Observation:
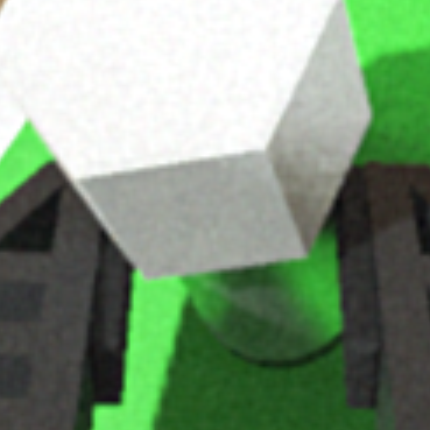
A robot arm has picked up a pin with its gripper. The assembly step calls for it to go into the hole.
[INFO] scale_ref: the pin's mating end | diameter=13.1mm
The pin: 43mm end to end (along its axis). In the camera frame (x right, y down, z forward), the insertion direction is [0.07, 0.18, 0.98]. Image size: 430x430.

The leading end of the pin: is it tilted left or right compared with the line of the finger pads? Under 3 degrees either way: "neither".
right
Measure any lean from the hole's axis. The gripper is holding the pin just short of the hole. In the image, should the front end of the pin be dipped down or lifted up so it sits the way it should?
up
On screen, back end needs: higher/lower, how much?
Lower, 13°
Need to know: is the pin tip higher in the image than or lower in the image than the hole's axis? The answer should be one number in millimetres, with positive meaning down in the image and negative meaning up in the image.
+0.1
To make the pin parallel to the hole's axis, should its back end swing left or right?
right
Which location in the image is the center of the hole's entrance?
[280, 285]
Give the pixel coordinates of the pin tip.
[277, 281]
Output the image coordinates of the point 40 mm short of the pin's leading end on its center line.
[167, 39]
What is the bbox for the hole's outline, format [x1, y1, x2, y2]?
[198, 203, 364, 369]
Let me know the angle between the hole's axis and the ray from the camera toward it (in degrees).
7 degrees
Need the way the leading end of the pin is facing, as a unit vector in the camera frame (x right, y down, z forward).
[0.17, 0.40, 0.90]
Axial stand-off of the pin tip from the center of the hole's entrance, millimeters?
Can't tell exactly from nearly end-on: probably 0 to 8 mm. A look from the side would settle it.
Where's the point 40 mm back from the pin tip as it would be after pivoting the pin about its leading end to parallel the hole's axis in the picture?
[237, 195]
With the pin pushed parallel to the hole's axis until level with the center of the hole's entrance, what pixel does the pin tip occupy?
[279, 286]
